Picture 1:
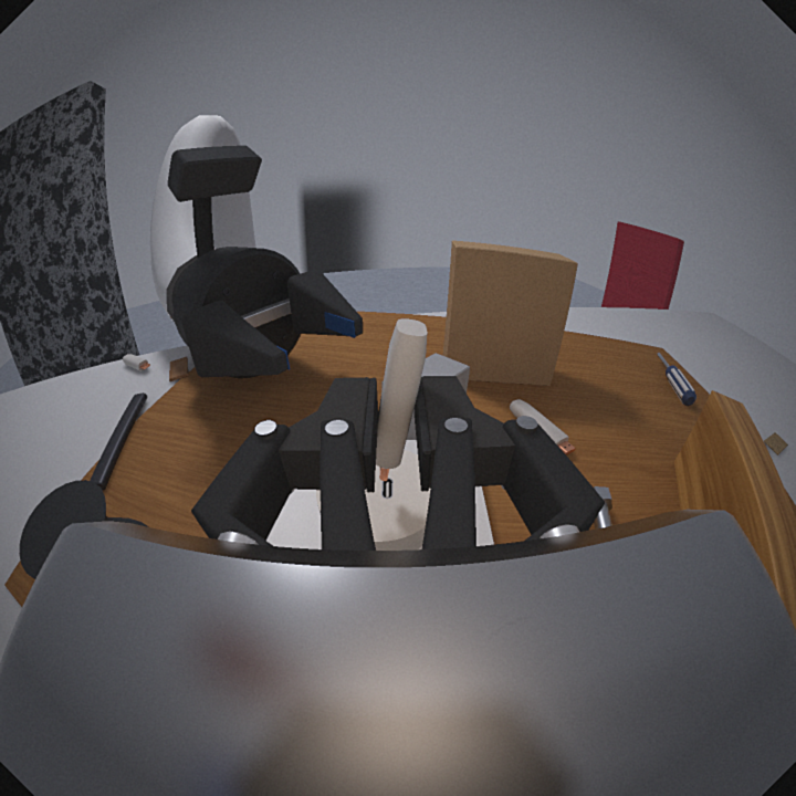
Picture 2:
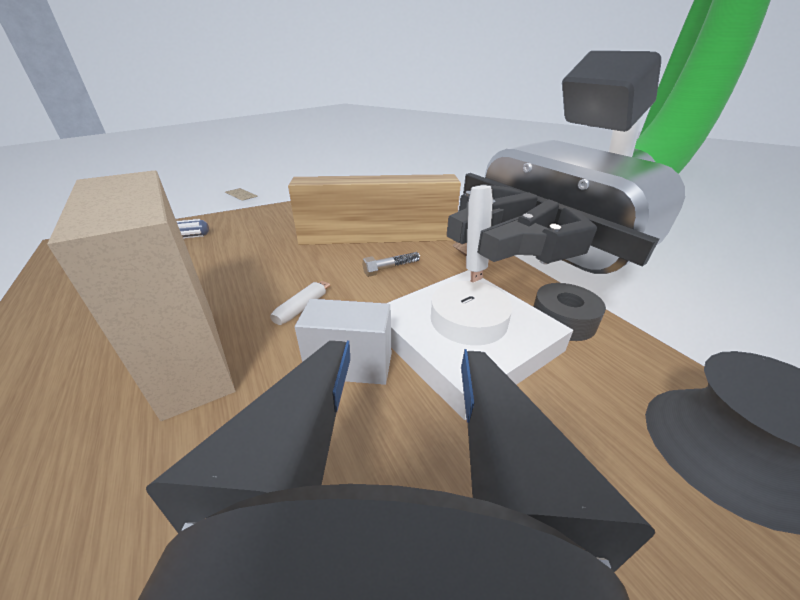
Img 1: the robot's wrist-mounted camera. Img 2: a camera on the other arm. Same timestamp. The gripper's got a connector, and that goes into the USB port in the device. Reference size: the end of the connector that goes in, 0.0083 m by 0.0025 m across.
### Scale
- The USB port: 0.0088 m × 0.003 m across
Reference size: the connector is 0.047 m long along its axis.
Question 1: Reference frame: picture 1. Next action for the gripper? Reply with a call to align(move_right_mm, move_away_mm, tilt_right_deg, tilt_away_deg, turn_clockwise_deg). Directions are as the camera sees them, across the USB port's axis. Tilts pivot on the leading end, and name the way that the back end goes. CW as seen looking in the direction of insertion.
align(1.2, 3.4, -8, 2, 1)
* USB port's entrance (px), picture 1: (387, 488)
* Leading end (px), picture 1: (383, 471)
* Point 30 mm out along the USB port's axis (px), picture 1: (387, 416)
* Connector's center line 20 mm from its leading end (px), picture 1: (393, 421)
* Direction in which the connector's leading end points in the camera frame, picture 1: [-0.16, 0.81, 0.57]
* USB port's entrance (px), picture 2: (467, 299)
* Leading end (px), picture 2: (476, 280)
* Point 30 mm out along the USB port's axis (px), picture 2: (474, 249)
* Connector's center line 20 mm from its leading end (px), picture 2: (478, 243)
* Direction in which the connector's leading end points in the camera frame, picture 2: [0.06, 0.88, 0.47]
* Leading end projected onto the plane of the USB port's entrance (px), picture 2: (473, 298)
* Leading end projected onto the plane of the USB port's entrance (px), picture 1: (383, 495)
